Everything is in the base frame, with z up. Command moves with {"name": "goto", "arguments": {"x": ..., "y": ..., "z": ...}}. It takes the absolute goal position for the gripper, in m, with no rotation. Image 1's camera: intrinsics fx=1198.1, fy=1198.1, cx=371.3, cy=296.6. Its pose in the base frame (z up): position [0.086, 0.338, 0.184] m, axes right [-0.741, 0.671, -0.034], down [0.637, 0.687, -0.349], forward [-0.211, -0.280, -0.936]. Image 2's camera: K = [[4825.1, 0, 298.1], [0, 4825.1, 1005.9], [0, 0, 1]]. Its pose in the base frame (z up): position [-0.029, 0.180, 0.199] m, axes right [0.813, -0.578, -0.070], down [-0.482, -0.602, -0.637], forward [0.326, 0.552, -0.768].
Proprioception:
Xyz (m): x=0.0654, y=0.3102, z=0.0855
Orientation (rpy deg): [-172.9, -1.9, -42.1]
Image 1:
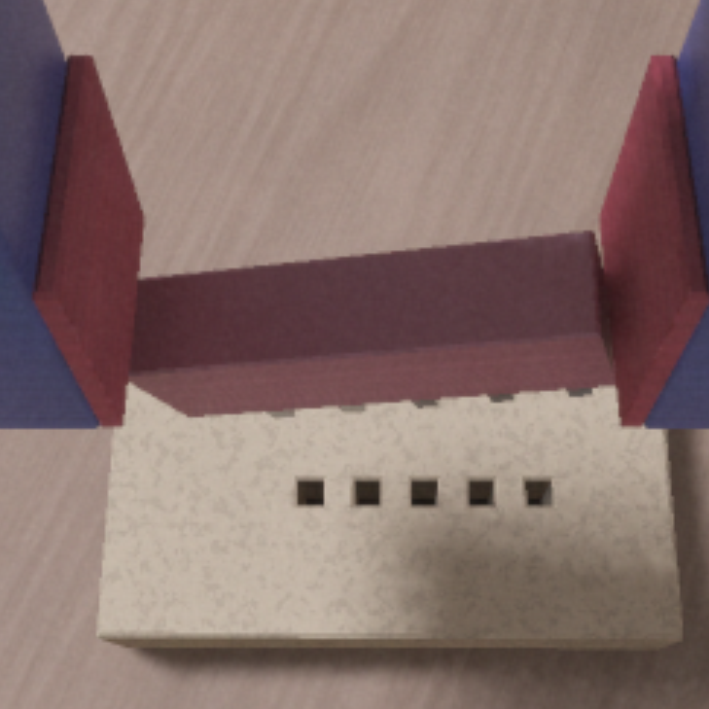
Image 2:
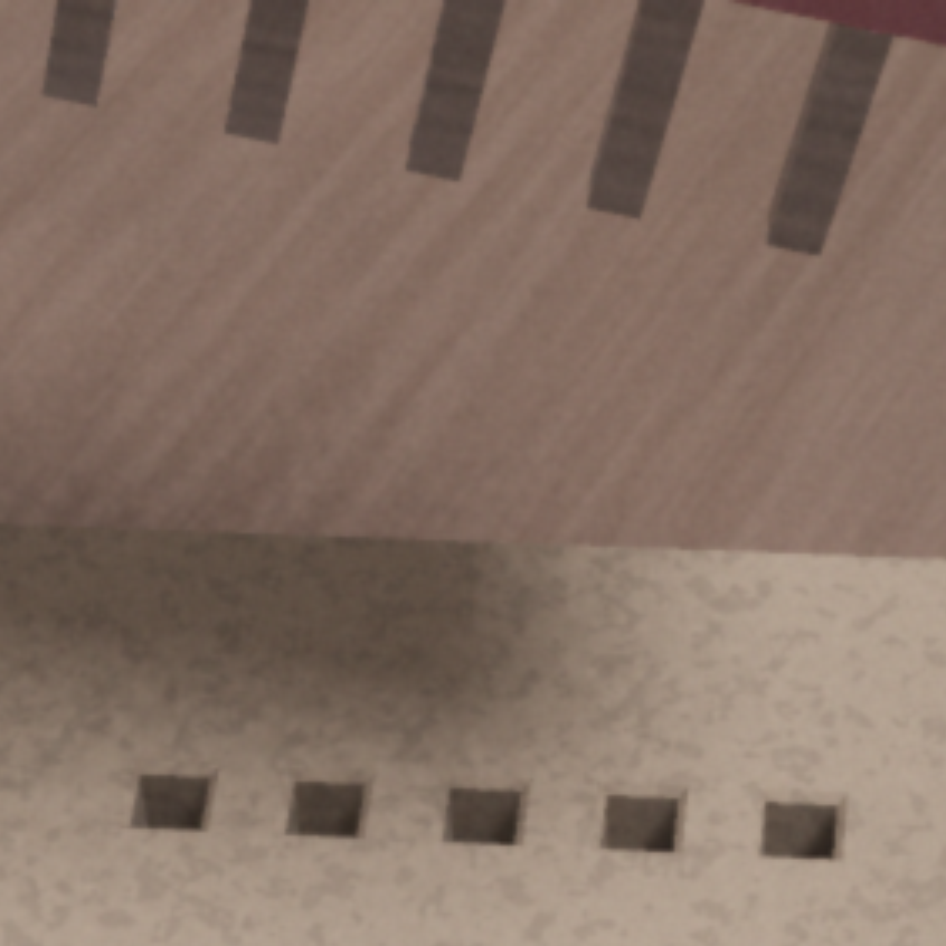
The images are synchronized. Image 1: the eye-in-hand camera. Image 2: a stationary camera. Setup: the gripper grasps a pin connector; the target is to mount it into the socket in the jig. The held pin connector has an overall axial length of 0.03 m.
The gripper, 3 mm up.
{"name": "goto", "arguments": {"x": 0.0654, "y": 0.3102, "z": 0.0885}}
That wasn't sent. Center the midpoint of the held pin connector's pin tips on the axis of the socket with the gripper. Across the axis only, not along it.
{"name": "goto", "arguments": {"x": 0.0664, "y": 0.3113, "z": 0.0855}}
